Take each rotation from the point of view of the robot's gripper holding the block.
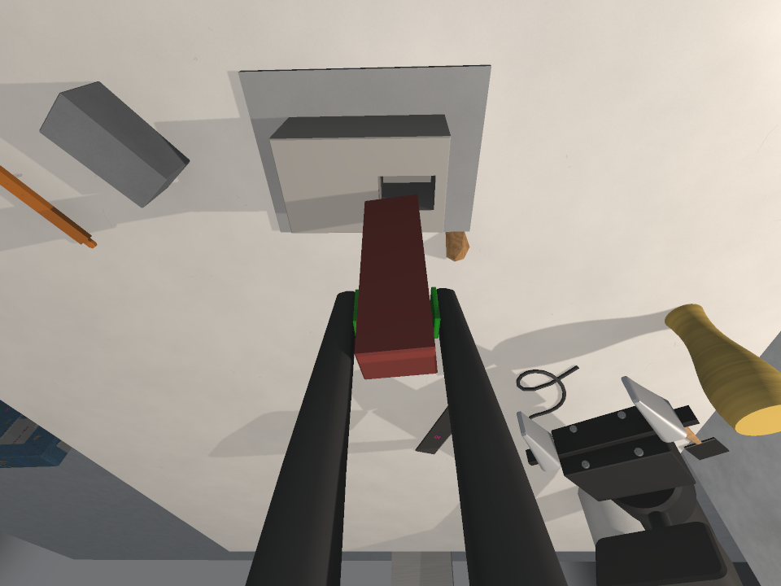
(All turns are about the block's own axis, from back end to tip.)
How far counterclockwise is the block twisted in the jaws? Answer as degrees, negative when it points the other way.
6.3

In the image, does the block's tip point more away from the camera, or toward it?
away

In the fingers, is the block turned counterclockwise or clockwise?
counterclockwise
